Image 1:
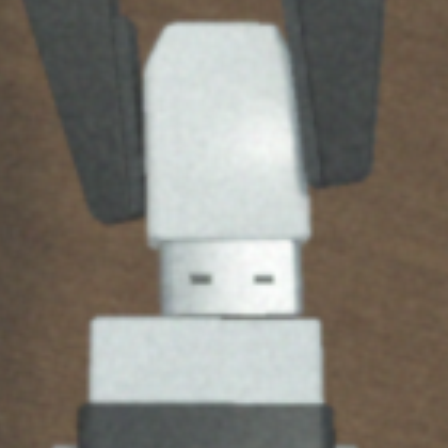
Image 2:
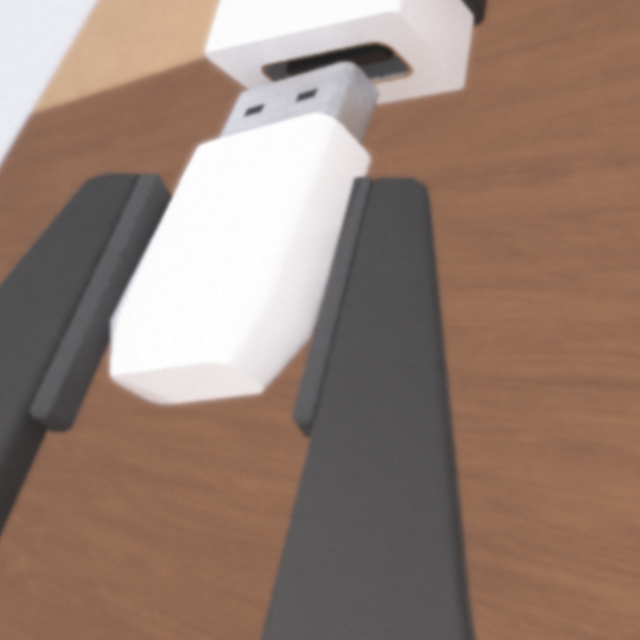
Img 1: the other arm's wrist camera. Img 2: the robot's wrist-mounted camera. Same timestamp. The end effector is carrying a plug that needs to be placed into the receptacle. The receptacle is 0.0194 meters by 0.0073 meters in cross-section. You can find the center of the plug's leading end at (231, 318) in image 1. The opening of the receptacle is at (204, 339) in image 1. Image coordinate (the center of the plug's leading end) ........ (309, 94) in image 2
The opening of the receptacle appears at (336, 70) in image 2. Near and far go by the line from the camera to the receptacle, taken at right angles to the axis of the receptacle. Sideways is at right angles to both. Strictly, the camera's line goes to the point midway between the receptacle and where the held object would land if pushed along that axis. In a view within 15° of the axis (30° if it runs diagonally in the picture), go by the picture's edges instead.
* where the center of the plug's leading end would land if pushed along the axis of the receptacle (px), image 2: (314, 75)
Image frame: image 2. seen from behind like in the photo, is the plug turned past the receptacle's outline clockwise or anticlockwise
anticlockwise
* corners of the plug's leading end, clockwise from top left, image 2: (235, 92), (352, 57), (385, 96), (271, 127)
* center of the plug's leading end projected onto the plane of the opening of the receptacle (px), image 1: (231, 339)
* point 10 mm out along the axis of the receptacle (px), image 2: (321, 137)
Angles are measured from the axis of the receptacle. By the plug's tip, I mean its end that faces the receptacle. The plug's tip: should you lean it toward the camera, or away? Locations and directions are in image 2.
toward
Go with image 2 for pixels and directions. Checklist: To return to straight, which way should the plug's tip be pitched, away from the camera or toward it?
The tip should be pitched 10° toward the camera.
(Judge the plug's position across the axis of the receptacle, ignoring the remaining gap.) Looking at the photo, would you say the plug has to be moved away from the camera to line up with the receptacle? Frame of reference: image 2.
No
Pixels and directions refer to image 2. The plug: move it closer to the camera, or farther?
Closer
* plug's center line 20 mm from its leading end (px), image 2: (256, 218)
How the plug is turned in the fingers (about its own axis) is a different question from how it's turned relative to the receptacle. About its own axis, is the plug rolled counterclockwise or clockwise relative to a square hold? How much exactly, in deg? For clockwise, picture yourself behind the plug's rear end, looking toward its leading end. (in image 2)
24 degrees counterclockwise
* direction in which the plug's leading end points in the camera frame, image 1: [0.03, 1.00, -0.03]
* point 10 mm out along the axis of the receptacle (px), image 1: (204, 269)
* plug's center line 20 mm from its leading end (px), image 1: (225, 173)
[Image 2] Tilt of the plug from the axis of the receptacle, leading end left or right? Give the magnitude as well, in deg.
7 degrees right
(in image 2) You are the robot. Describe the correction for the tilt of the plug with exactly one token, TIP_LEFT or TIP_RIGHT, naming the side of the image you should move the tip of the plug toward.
TIP_LEFT
